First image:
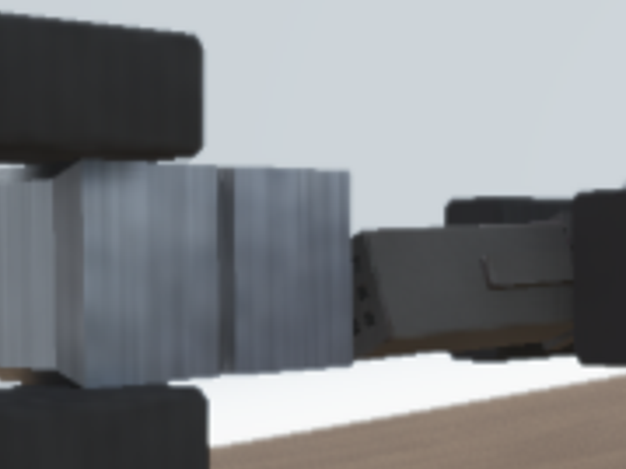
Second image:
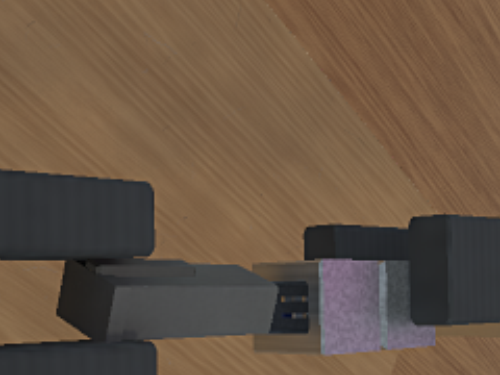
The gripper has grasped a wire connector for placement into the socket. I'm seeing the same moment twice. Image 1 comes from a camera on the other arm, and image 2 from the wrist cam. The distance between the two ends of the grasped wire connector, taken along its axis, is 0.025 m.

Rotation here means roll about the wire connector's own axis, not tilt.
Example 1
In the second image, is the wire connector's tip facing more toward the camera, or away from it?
away
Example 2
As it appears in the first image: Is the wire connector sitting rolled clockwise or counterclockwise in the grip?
counterclockwise
